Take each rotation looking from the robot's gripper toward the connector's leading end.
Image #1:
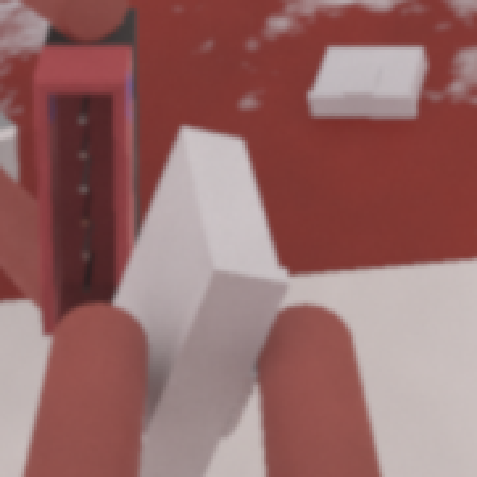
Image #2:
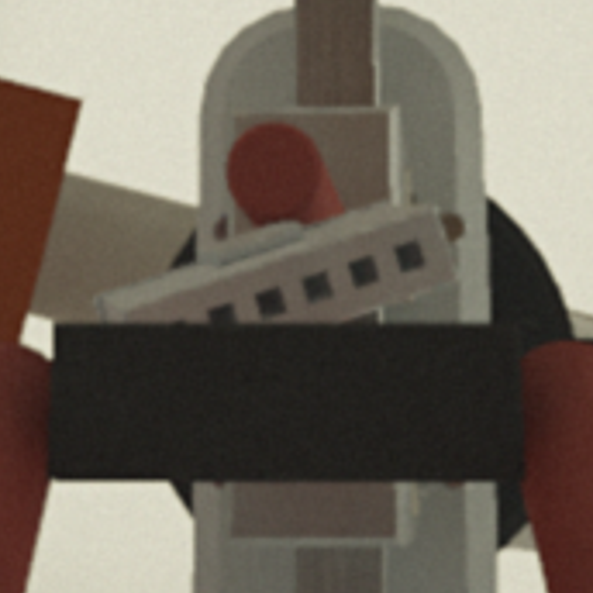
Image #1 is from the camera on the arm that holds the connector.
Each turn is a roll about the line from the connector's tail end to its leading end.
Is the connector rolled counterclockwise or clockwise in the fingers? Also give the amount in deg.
Clockwise, 19°
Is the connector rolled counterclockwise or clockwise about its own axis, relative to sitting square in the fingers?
Clockwise
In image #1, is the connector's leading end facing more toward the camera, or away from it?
Away
